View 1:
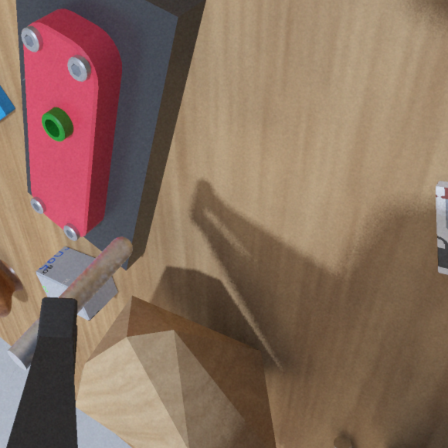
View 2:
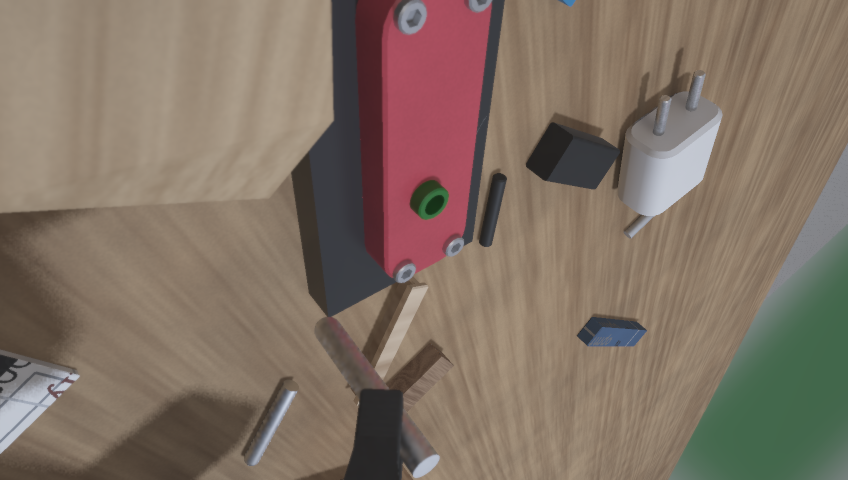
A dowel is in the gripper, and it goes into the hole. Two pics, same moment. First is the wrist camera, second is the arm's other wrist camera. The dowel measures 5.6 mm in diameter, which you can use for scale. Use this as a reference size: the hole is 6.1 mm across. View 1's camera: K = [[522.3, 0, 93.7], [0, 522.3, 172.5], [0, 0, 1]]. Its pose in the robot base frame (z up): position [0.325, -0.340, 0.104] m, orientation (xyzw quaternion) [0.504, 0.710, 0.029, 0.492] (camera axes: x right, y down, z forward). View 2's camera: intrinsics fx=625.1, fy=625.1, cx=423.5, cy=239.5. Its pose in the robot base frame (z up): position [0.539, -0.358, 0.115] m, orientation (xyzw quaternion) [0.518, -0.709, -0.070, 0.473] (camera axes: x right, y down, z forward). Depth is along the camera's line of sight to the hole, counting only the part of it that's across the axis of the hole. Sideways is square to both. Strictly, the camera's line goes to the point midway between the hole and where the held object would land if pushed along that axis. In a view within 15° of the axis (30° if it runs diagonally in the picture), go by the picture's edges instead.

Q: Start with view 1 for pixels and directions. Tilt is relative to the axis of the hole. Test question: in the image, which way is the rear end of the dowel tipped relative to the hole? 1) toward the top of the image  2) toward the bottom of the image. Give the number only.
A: 2

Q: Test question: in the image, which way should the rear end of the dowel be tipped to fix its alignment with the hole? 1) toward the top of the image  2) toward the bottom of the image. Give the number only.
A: 1

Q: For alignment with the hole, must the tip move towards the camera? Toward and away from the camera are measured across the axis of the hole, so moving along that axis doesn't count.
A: no
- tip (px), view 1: (128, 241)
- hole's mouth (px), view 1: (52, 128)
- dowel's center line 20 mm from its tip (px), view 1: (74, 298)
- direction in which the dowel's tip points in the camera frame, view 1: [0.64, -0.59, 0.50]
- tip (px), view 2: (321, 321)
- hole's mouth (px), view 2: (434, 205)
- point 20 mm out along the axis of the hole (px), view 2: (486, 252)
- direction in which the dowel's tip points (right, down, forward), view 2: [-0.57, -0.57, 0.59]
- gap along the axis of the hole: 14.9 mm
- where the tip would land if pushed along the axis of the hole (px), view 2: (287, 277)
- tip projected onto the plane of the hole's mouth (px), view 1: (164, 206)
